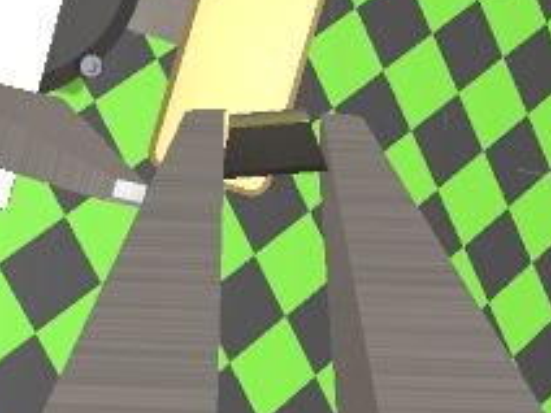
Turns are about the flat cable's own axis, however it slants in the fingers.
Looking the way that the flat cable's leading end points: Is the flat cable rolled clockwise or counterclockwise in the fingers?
Counterclockwise
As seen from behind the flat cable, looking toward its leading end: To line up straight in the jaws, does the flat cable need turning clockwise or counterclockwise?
Clockwise
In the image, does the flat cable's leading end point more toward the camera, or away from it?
Away
